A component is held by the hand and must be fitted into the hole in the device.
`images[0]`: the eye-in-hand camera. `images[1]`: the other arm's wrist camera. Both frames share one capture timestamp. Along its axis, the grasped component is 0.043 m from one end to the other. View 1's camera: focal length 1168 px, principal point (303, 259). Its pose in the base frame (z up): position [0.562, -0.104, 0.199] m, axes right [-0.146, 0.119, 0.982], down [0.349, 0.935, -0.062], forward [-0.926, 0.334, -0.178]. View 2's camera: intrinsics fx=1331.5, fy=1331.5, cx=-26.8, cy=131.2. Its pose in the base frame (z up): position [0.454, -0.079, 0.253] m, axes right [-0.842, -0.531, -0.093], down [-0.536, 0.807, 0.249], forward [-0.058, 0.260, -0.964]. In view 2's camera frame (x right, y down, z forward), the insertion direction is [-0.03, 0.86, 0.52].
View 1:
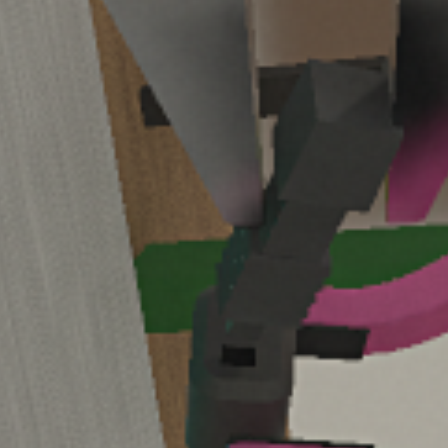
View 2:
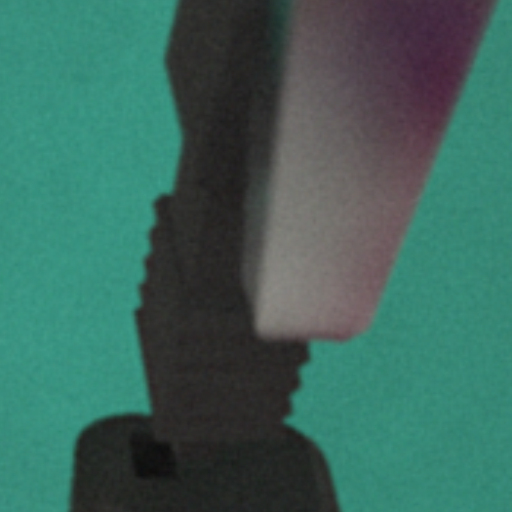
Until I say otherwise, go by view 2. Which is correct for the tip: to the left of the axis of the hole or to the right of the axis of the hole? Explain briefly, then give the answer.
Tip at (190, 435), hole at (153, 455)
Gap along the axis ≈ 2.4 mm
Pushed straight in, it lands at (186, 458)
Its miss has a component of 33.5 px right
Scale that way ≈ 13.8 px/mm
Offset = 33.5 / 13.8 = 2.4 mm
=> right
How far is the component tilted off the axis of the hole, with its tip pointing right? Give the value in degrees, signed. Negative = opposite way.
-3
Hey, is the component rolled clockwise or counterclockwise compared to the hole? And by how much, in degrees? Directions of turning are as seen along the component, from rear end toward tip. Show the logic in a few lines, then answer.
Across its tip, its midline runs from (171, 435) to (209, 434)
Matched to the hole, that would run from (171, 434) to (210, 436)
So it's rolled about 5° counterclockwise
=> counterclockwise, 5°
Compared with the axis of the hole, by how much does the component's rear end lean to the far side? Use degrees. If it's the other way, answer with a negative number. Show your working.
If it were straight, the component would be seen about 47° from end-on
It's seen about 35° from end-on
Its rear end leans 47 - 35 = 12° to the near side, so its tip points to the far side
=> -12
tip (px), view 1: (241, 330)
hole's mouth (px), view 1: (238, 356)
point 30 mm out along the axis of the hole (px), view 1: (255, 202)
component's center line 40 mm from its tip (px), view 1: (345, 117)
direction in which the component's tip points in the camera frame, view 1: [-0.32, 0.62, 0.72]
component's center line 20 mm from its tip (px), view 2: (235, 252)
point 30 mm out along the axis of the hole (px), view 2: (201, 102)
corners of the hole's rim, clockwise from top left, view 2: (131, 432), (171, 434), (177, 478), (135, 476)
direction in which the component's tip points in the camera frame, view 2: [-0.03, 0.73, 0.69]
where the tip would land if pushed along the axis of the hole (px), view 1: (240, 341)
